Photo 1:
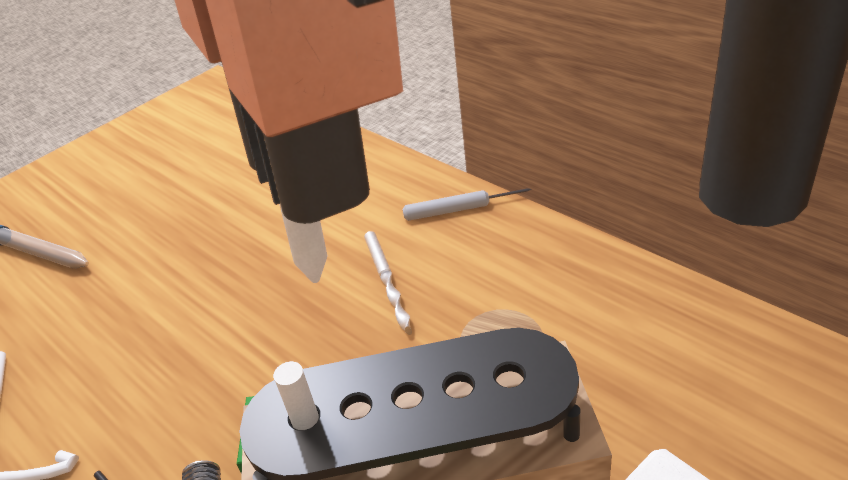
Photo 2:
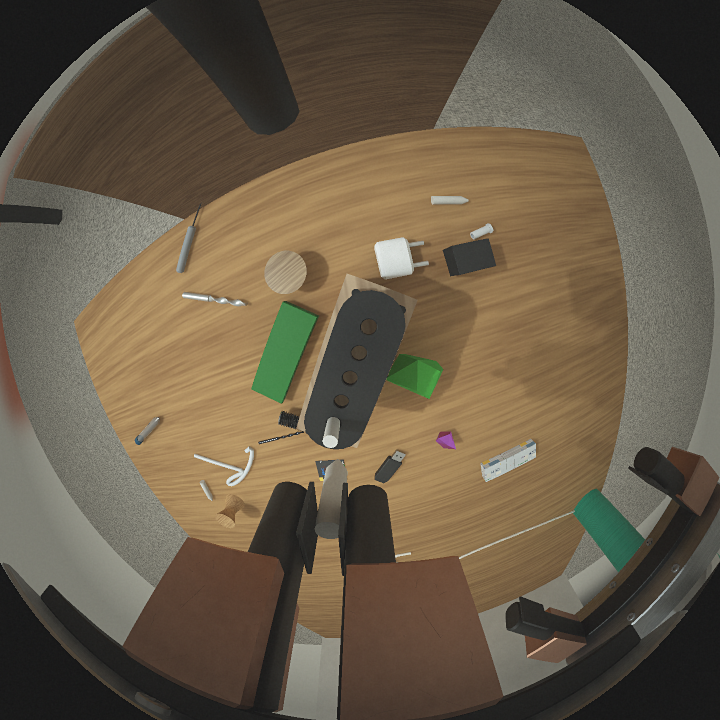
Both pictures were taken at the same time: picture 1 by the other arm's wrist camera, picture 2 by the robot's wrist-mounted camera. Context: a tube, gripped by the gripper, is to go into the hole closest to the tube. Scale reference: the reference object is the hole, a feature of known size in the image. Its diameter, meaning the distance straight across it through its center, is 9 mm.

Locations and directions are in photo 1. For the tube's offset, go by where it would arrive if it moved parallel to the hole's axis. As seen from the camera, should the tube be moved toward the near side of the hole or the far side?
far
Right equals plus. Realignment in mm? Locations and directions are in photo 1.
1 mm
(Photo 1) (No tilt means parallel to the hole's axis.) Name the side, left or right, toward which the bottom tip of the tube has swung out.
left
